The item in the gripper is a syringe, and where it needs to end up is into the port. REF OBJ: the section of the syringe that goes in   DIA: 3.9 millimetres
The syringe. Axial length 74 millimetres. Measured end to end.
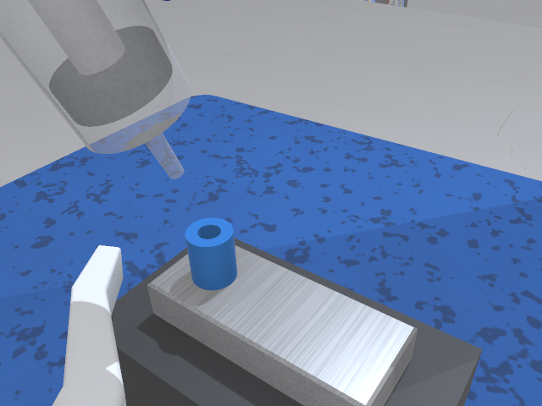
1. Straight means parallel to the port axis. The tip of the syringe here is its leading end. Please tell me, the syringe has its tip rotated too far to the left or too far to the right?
Too far to the right.
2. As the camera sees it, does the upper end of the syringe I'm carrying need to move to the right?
Yes
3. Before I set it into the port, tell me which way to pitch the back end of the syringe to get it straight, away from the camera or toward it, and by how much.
Away from the camera by 8°
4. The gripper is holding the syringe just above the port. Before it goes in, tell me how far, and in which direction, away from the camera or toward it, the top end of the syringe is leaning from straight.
8 degrees, toward the camera
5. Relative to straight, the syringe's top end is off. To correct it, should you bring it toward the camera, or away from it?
away
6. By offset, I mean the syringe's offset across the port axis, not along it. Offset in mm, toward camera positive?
8.2 mm
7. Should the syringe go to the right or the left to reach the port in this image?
The right
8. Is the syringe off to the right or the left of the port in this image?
The left
